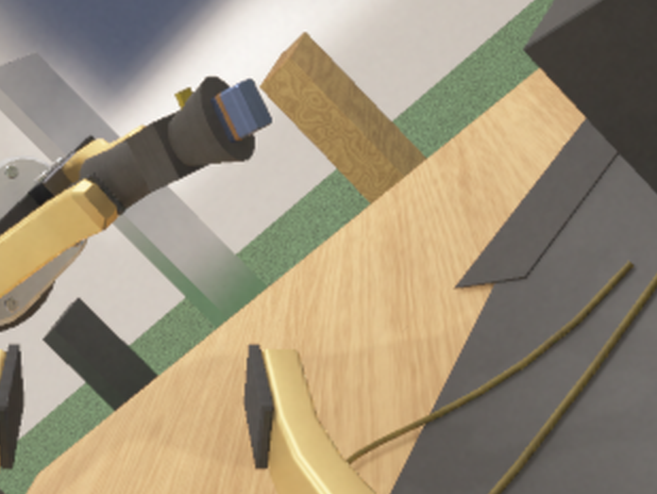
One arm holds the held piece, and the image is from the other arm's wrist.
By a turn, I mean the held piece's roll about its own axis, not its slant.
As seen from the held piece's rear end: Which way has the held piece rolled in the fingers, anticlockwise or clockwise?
Anticlockwise
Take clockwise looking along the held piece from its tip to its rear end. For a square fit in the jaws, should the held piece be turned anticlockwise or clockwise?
Anticlockwise
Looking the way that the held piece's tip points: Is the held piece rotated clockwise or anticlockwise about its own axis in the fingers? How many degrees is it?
Anticlockwise, 17°
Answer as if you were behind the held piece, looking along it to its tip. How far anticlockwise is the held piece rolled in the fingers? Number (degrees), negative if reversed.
17
